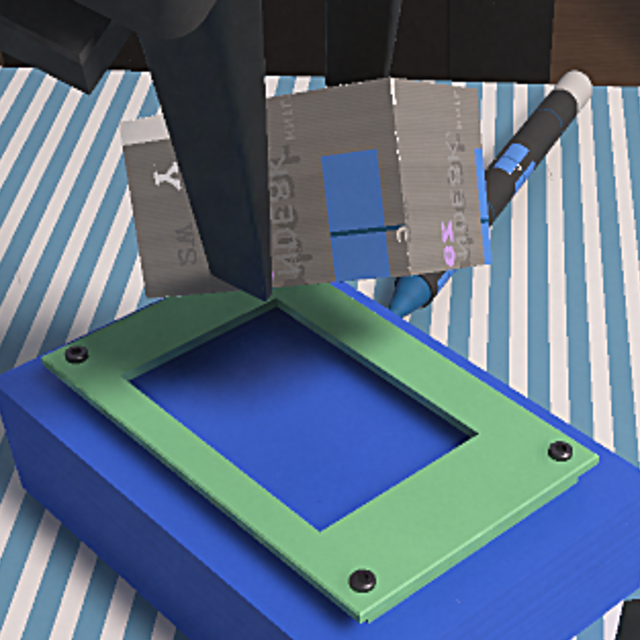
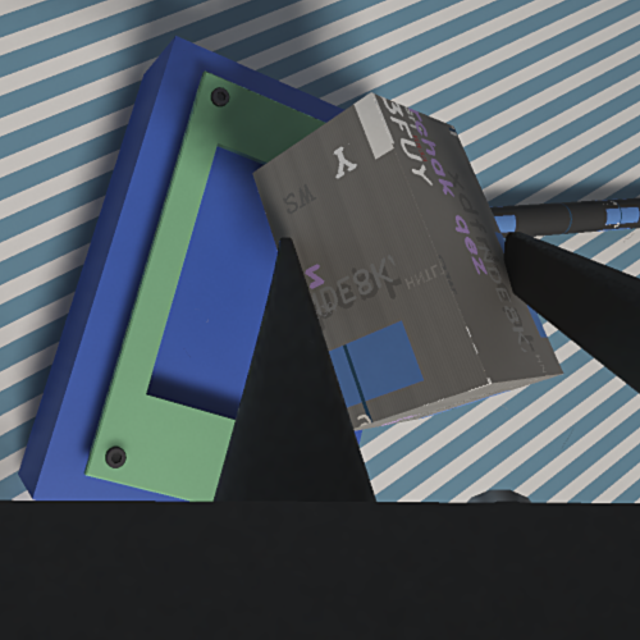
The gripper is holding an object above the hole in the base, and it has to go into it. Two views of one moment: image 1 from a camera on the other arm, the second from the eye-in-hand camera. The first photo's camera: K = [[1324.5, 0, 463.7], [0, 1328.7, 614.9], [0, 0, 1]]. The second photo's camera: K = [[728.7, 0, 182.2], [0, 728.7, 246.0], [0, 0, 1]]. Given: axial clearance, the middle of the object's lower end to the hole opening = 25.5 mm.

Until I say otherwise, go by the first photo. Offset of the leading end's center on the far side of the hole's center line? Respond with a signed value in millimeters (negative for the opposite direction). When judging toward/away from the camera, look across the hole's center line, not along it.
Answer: 4.9
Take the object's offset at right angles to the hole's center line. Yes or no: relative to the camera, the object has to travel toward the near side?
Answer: Yes
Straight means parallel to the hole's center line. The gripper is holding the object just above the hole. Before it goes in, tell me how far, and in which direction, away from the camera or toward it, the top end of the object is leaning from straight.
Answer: 32.0 degrees, away from the camera
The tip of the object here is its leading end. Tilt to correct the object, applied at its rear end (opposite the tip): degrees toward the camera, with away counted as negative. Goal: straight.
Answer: 32.0°
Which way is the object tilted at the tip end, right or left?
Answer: Right
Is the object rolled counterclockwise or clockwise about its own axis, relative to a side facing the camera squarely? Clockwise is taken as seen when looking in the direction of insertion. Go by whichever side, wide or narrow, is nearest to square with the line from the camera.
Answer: Clockwise
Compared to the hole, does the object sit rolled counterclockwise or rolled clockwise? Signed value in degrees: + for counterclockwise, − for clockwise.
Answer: 21.6
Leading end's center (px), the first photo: [320, 281]
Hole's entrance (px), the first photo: [295, 404]
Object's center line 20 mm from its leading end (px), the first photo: [307, 173]
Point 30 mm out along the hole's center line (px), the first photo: [283, 277]
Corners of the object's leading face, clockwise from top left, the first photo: [146, 298], [248, 285], [492, 263], [410, 275]
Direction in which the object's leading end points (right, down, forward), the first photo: [0.10, 0.96, 0.27]
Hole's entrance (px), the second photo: [257, 290]
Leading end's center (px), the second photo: [339, 297]
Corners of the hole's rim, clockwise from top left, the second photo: [217, 142], [356, 198], [298, 438], [145, 394]
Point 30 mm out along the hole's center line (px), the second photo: [316, 283]
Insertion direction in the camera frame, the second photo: [-0.32, 0.11, 0.94]
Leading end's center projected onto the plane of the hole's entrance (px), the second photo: [286, 301]
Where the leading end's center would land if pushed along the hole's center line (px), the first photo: [328, 387]
